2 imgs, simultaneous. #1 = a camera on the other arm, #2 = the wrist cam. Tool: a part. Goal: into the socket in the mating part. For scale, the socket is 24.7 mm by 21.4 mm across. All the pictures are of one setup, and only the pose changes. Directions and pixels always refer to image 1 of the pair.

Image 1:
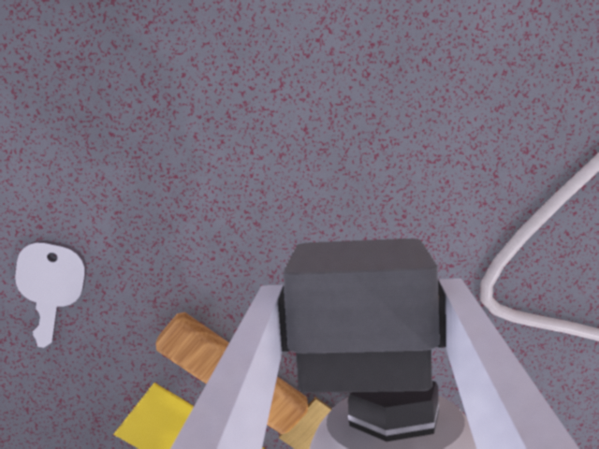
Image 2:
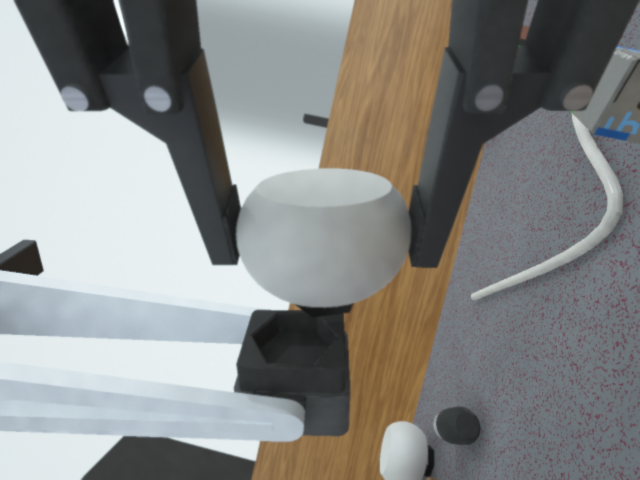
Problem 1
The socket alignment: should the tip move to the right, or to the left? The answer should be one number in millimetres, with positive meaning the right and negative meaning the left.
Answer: -6
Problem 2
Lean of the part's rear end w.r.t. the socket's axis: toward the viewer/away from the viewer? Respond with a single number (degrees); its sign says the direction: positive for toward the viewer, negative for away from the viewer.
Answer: 0
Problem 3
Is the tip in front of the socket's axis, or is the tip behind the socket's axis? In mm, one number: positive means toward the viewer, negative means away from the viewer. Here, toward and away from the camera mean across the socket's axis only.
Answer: -9
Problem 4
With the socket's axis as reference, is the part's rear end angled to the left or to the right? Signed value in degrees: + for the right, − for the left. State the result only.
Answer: 0
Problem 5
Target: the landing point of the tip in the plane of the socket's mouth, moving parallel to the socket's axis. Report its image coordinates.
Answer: [392, 349]

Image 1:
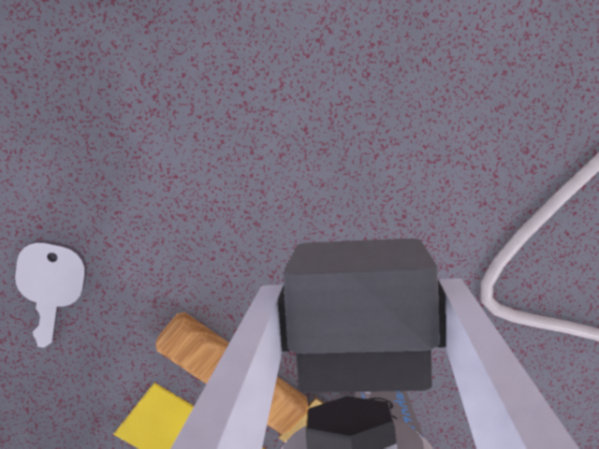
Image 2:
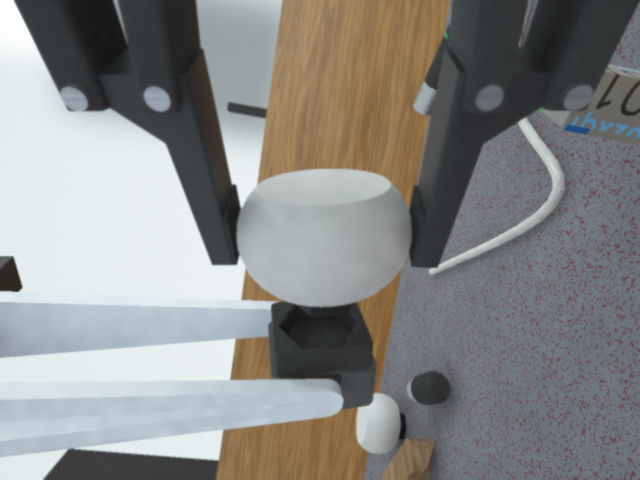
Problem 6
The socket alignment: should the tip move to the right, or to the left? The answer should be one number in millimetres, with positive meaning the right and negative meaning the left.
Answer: 4
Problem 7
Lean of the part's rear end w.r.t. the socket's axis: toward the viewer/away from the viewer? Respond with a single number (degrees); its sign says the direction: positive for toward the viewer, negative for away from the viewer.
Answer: 2
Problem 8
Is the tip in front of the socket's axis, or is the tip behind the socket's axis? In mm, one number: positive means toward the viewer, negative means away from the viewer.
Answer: -2
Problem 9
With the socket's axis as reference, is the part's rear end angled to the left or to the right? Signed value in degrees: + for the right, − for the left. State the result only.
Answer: 3
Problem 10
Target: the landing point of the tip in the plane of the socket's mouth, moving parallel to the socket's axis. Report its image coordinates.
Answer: [345, 361]

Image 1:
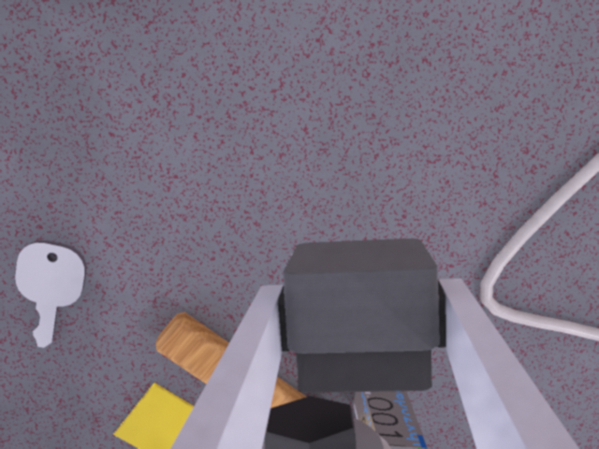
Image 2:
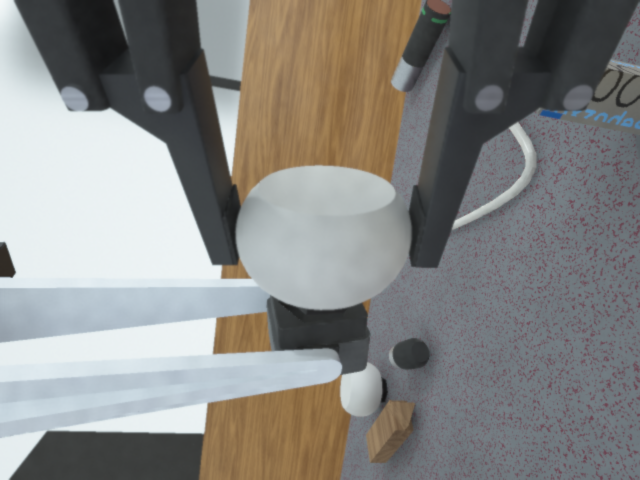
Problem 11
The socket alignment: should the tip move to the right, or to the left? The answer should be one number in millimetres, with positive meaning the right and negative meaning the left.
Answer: 12
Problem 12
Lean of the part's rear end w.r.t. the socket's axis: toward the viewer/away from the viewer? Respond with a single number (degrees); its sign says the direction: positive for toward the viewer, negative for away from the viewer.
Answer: -2
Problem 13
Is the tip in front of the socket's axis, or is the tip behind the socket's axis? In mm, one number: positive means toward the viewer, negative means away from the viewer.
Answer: 1
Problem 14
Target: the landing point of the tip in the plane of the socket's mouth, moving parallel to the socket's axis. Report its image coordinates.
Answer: [306, 368]
